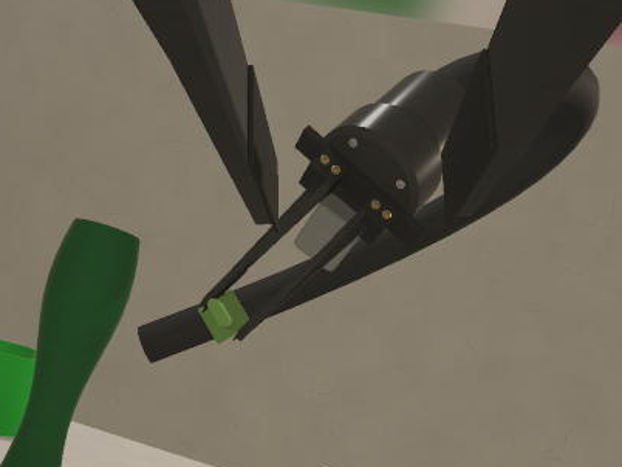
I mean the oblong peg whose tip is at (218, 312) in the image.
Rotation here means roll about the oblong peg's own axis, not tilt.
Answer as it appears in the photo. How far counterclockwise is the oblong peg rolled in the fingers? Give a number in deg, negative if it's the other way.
-17
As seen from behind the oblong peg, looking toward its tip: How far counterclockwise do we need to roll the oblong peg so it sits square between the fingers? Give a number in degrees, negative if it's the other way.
-17
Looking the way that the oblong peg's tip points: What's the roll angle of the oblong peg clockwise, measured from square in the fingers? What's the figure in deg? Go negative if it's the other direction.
-17
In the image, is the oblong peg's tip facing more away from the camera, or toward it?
Toward
